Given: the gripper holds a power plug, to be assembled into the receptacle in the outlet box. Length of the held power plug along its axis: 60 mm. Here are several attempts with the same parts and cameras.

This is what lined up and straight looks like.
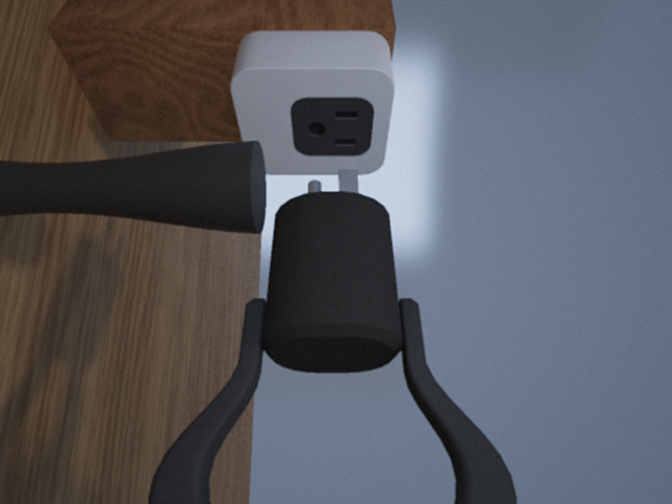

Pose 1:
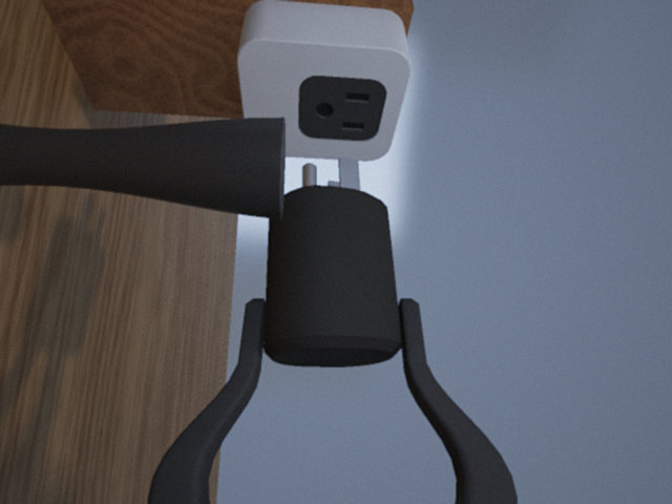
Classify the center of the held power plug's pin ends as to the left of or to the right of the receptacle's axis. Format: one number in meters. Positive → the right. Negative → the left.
-0.0049
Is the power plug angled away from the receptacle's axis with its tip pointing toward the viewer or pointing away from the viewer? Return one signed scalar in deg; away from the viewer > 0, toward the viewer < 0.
-7
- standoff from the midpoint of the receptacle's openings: 0.0274 m

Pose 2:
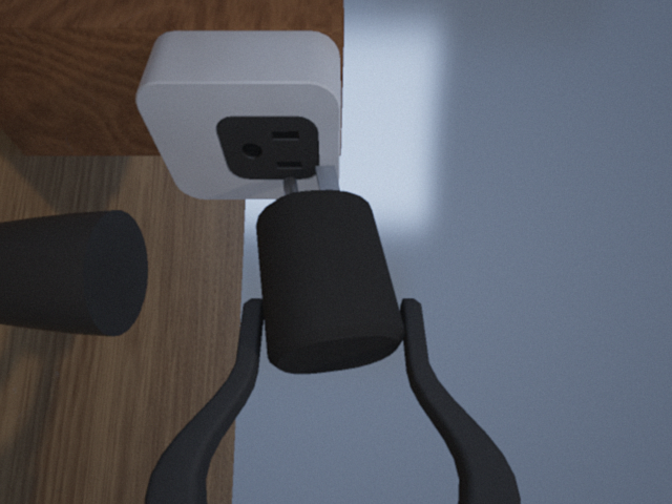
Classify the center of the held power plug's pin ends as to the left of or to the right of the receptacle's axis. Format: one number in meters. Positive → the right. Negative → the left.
+0.0123
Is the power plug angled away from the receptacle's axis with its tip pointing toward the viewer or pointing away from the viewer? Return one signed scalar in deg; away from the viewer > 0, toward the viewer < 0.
+2
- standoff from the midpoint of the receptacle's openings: 0.0016 m

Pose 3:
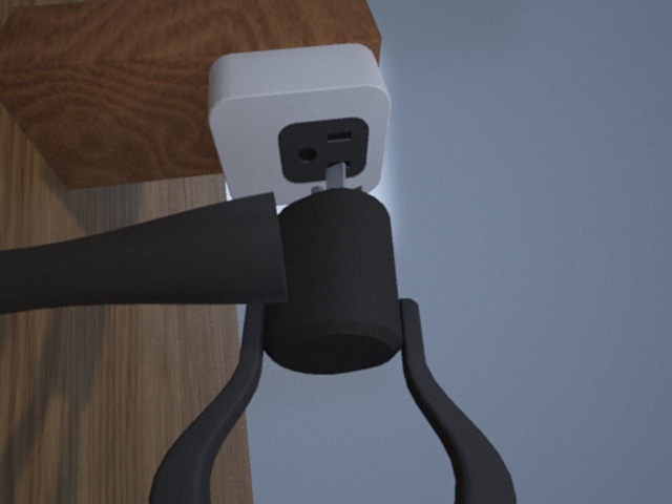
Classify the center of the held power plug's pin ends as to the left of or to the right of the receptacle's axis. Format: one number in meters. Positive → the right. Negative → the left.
+0.0005
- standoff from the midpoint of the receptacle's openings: 0.0098 m

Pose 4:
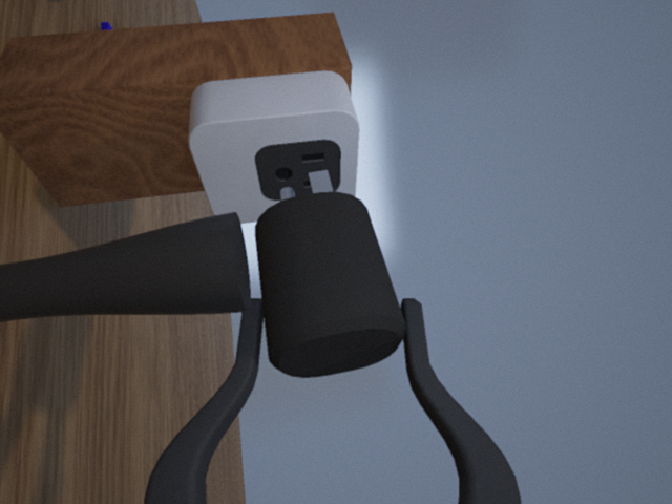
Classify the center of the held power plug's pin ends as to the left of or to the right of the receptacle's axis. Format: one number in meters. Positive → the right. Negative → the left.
+0.0006
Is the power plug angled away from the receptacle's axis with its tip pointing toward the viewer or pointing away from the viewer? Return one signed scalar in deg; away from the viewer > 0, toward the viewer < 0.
0
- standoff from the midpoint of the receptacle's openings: 0.0117 m

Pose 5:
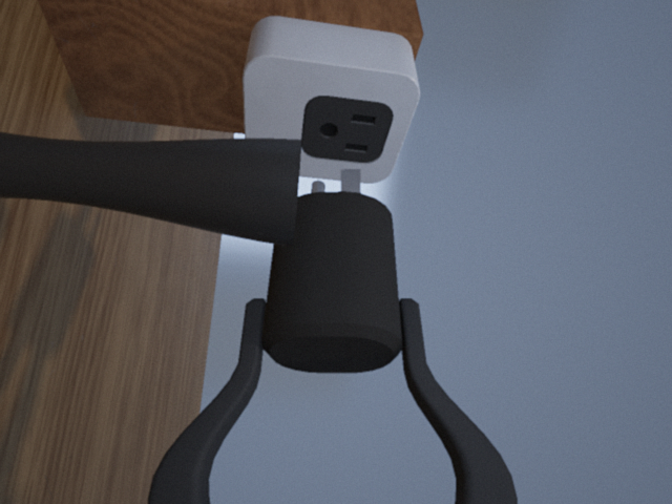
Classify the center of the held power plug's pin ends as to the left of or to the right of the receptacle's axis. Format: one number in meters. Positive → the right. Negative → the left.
-0.0036
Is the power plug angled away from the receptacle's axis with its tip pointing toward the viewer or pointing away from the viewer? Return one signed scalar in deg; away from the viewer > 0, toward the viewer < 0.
0
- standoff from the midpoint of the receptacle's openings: 0.0183 m

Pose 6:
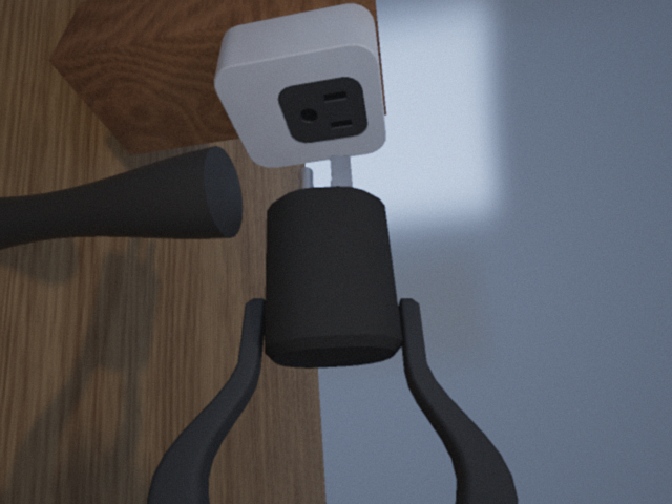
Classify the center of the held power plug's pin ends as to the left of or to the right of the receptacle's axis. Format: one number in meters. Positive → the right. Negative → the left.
-0.0002
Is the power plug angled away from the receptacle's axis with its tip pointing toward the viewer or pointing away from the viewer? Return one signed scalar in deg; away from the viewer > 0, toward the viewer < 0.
-5
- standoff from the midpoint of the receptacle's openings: 0.0295 m

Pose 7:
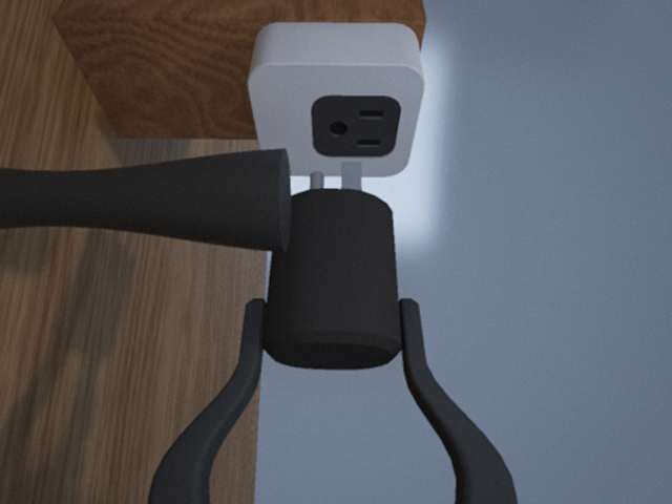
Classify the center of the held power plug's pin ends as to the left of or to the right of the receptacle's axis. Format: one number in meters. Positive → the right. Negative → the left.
-0.0068
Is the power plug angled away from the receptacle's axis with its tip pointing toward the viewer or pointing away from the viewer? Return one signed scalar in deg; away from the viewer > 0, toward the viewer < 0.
-4
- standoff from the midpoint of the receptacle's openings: 0.0196 m
